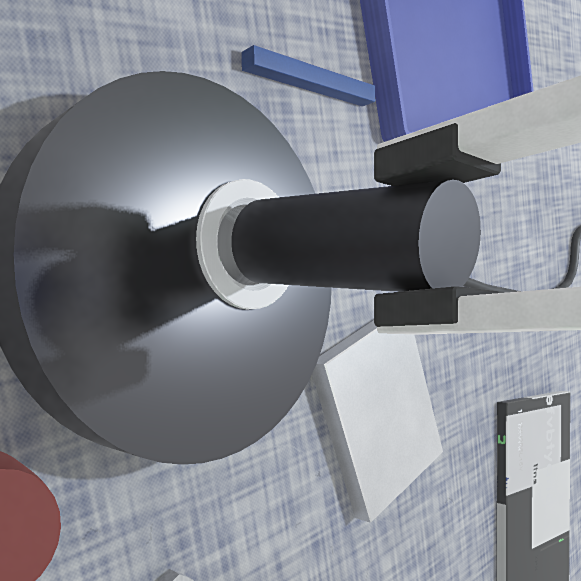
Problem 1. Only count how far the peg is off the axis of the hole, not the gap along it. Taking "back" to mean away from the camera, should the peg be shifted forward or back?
back
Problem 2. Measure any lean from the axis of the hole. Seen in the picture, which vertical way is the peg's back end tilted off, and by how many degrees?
Down, 6°
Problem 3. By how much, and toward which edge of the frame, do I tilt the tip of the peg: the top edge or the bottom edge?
6° toward the bottom edge
